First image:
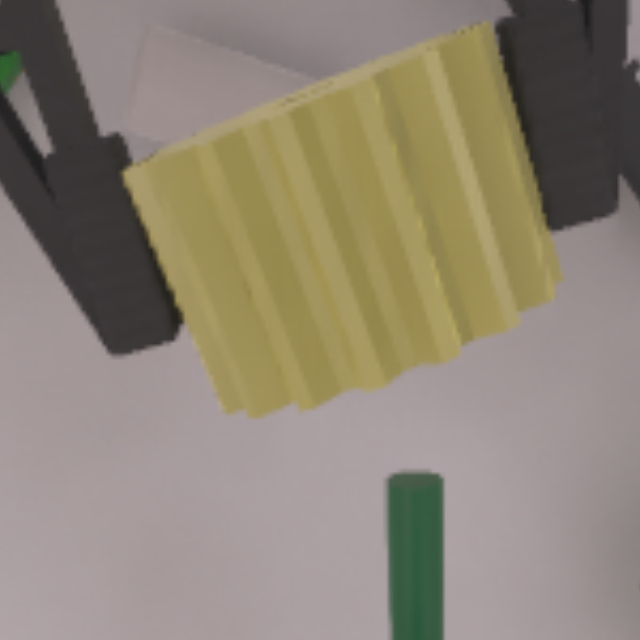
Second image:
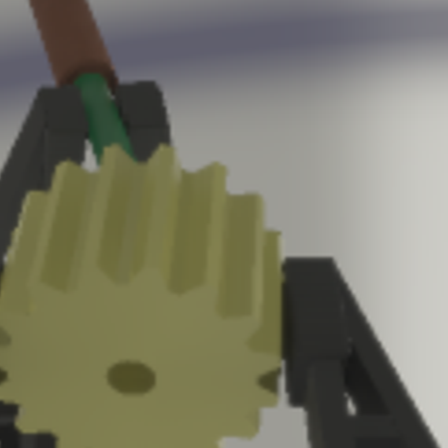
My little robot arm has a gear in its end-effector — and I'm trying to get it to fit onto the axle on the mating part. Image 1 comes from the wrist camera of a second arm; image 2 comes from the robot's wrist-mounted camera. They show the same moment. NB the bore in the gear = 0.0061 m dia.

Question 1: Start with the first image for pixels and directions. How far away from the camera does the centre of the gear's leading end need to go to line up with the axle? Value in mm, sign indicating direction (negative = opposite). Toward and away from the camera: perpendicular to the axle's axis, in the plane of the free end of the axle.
-5.3
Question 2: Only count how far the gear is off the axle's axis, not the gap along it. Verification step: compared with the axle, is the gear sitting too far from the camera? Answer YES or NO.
YES
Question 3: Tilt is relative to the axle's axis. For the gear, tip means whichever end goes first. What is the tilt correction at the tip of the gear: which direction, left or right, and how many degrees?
Left, 19°
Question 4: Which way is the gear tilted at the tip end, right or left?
Right
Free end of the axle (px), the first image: [414, 479]
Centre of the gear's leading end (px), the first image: [388, 340]
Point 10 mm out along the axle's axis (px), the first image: [412, 379]
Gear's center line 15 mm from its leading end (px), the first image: [334, 186]
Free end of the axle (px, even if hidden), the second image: [139, 226]
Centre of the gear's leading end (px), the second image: [148, 255]
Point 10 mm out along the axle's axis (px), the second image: [156, 271]
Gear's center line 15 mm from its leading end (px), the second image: [137, 332]
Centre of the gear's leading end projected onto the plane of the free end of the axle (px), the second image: [127, 198]
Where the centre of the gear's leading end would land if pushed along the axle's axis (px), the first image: [392, 464]
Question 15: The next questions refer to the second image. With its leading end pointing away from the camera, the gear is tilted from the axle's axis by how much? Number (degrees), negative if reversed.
6
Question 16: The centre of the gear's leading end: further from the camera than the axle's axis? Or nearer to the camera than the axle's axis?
Nearer
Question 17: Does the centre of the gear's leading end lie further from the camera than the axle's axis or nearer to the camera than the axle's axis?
Nearer
